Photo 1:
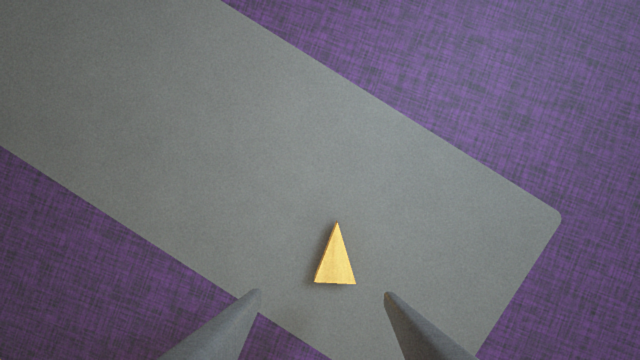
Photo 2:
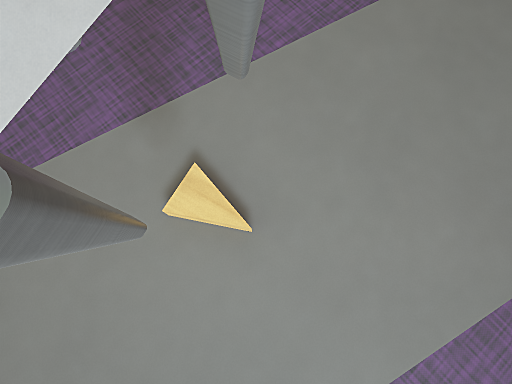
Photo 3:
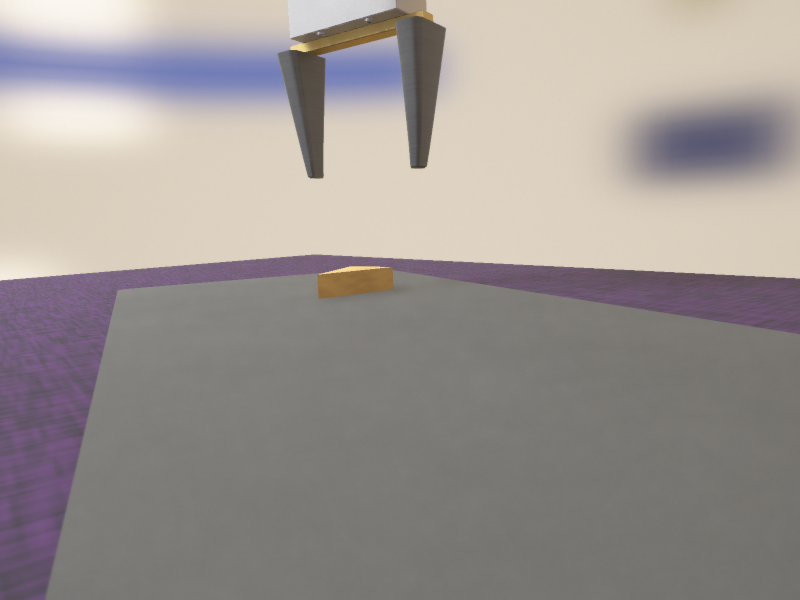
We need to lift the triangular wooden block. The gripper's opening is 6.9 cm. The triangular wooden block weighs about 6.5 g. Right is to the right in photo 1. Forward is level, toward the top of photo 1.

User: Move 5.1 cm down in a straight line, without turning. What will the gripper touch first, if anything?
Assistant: Nothing
